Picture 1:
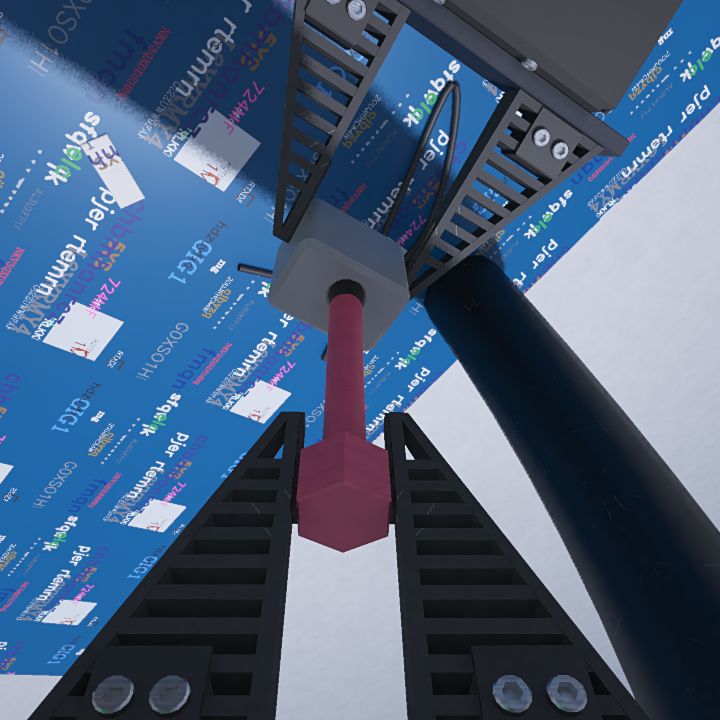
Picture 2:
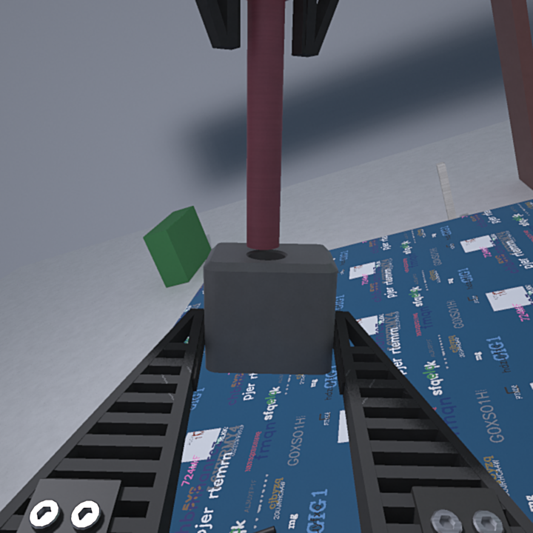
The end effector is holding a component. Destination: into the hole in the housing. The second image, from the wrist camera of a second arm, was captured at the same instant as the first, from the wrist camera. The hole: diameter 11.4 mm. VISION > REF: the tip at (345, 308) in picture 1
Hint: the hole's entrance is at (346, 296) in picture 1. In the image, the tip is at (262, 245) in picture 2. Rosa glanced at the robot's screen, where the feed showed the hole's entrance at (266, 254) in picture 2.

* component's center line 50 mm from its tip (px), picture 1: (344, 410)
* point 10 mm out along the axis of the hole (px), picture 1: (346, 313)
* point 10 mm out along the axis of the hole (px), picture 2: (267, 222)
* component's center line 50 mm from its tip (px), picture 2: (265, 71)
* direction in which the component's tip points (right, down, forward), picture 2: [-0.02, 0.96, 0.29]
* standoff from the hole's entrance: 2.2 mm
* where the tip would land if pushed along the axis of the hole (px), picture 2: (262, 252)
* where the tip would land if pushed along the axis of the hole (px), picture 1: (345, 304)
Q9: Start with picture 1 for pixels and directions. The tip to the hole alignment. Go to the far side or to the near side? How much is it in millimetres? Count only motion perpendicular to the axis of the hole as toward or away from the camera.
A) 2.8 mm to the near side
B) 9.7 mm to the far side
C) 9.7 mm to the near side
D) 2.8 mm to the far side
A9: A
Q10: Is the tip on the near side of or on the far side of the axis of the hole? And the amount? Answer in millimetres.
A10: far side, 2.8 mm
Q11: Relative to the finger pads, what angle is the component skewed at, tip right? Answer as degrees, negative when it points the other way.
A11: 0
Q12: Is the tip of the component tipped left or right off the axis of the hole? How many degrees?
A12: 0°
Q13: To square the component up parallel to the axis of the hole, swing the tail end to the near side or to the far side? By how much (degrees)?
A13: 0°
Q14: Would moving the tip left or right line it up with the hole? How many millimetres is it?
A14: right, 0.1 mm
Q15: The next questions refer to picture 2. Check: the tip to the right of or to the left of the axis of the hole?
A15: left
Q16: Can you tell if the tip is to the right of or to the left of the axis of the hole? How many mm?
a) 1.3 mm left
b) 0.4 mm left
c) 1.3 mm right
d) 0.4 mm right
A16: a
